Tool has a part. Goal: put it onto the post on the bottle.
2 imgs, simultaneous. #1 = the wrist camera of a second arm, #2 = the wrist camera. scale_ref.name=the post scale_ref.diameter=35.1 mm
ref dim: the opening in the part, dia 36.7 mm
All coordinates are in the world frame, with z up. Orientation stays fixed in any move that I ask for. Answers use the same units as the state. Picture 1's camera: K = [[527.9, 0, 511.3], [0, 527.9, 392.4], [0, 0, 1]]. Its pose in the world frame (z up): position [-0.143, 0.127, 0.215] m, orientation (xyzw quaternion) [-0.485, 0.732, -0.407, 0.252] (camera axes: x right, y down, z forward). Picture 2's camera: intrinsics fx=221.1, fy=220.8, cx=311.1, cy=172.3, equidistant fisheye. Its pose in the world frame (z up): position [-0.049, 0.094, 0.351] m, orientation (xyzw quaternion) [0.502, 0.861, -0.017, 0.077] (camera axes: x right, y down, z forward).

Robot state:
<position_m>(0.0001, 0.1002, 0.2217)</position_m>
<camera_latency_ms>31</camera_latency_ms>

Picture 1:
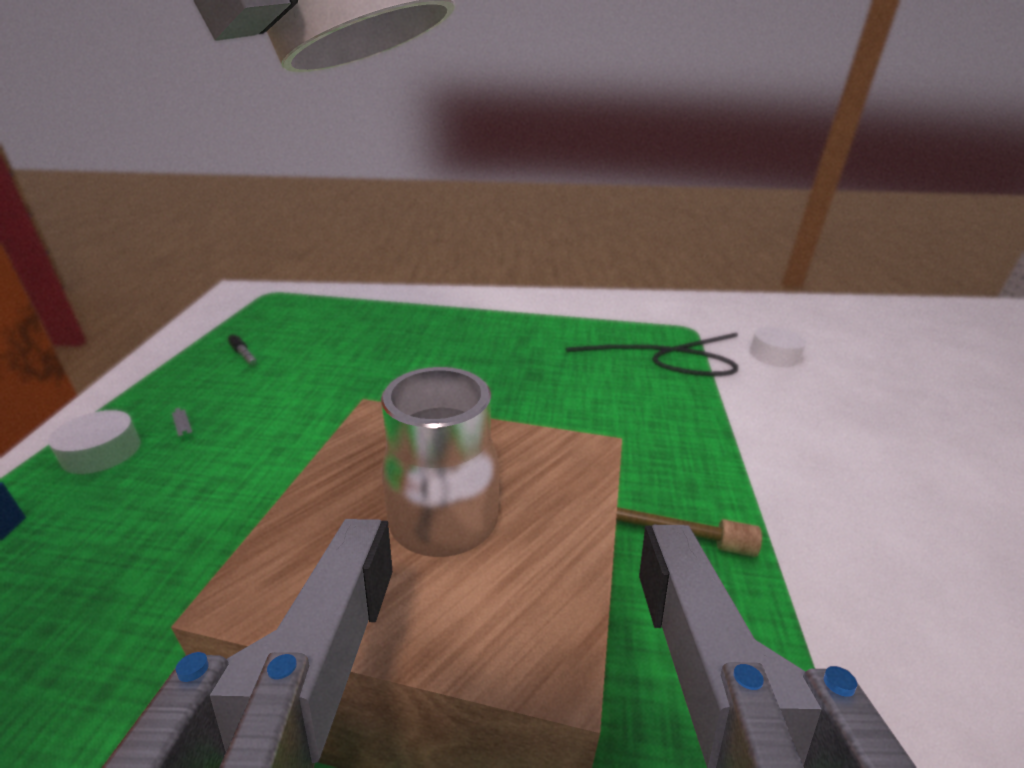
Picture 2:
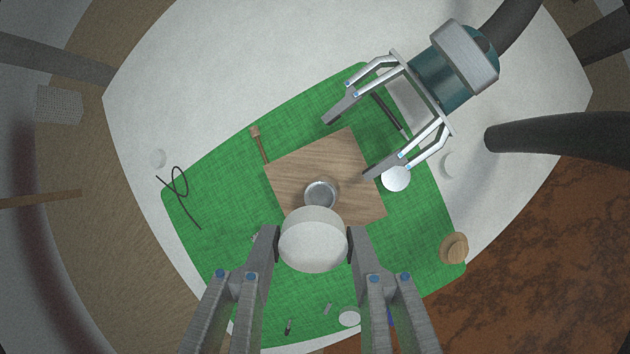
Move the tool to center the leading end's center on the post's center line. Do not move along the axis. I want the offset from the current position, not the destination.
(-0.0031, -0.0094, 0.0000)
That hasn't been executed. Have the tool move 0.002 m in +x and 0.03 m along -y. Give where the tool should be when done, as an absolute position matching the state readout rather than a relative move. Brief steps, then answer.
Now at (0.0001, 0.1002, 0.2217)
Move by (0.0020, -0.0300, 0.0000)
x: 0.0001 + 0.0020 = 0.0021
y: 0.1002 - 0.0300 = 0.0702
z: 0.2217 + 0.0000 = 0.2217
Answer: (0.0021, 0.0702, 0.2217)
